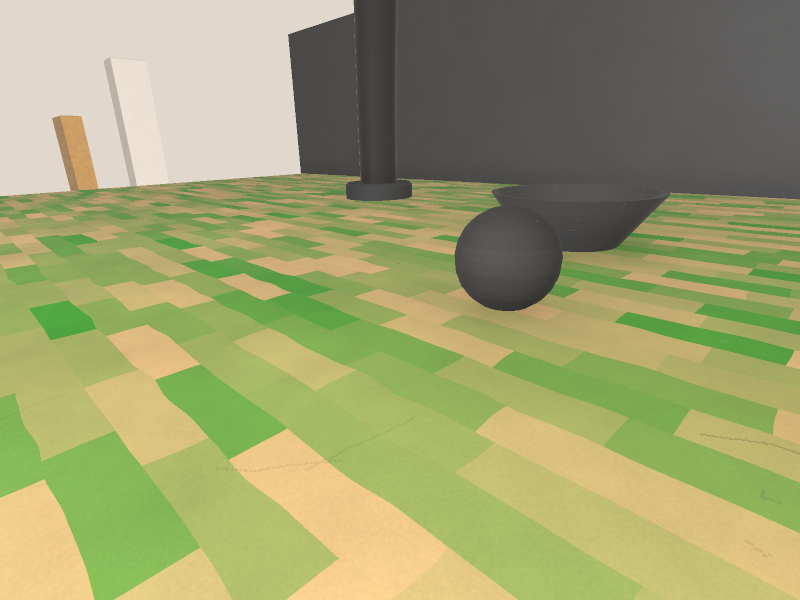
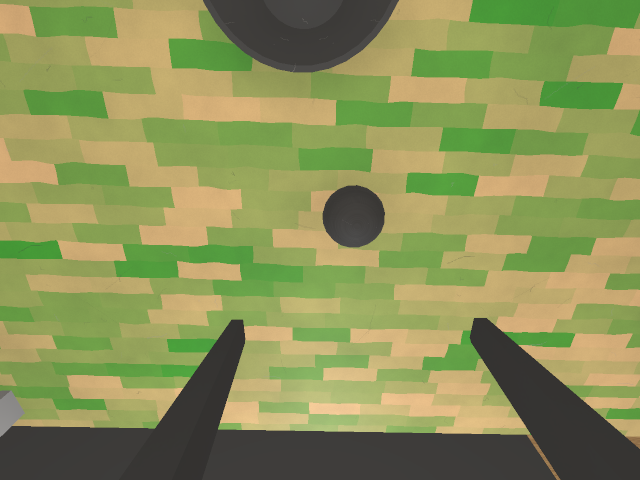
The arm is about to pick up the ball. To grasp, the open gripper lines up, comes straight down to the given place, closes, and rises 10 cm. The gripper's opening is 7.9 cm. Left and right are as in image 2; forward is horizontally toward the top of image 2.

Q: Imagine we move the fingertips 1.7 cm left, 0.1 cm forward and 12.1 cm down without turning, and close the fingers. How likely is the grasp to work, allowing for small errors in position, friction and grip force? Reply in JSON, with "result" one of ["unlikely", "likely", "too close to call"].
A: {"result": "unlikely"}

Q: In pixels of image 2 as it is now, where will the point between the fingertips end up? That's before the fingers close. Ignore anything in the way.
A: (314, 220)

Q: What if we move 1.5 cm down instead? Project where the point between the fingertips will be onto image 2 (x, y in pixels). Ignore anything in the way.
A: (354, 304)

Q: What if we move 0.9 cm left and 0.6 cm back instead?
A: (331, 342)

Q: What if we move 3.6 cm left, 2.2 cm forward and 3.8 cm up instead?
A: (208, 359)

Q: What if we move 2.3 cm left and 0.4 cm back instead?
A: (293, 337)

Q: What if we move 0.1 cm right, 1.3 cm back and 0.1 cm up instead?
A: (359, 360)

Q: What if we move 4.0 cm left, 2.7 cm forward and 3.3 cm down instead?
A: (256, 225)

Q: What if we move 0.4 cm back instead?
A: (357, 338)

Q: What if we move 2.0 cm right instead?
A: (416, 328)
